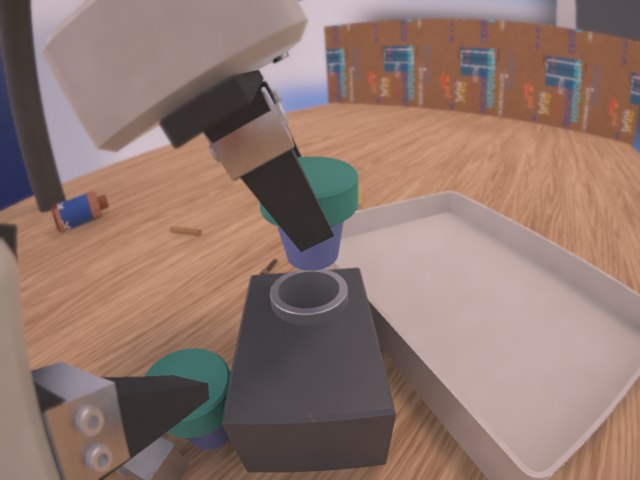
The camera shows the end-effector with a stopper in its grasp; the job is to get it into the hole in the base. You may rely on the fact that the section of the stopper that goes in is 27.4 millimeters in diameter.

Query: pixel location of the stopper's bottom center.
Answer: (312, 254)

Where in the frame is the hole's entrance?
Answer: (308, 288)

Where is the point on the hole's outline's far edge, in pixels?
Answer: (307, 271)

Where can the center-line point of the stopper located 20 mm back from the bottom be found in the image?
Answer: (309, 213)

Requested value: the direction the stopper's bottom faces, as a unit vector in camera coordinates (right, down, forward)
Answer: [0.05, 0.83, 0.56]

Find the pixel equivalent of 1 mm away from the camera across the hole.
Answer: 1.3

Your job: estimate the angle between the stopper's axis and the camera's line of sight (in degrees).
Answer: 53 degrees

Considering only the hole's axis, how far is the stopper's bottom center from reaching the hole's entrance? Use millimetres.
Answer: 15.9 mm

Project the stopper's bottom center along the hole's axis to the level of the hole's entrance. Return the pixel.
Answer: (315, 284)

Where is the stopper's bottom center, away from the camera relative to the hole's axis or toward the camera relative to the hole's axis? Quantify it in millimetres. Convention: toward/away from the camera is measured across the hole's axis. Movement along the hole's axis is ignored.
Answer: Away, 2.7 mm

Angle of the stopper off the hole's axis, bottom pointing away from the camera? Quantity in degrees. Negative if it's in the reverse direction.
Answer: +6

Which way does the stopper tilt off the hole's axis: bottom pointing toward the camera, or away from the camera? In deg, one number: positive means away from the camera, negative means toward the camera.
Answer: +6

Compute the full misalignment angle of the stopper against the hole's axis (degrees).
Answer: 6 degrees
